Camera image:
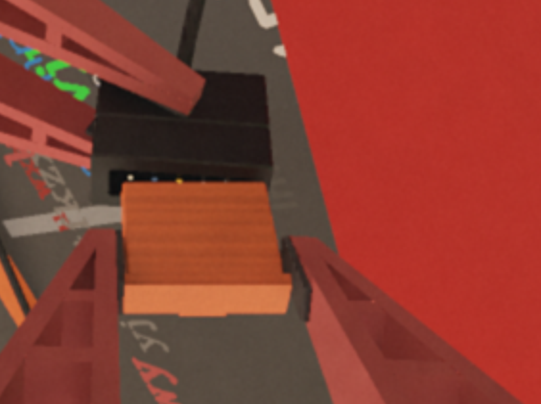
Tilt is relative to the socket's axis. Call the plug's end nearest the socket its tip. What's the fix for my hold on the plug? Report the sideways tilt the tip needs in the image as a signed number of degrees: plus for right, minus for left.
5°
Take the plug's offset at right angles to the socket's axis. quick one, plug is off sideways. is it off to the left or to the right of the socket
to the right
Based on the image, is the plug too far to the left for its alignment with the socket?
No
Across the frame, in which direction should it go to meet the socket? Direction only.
left
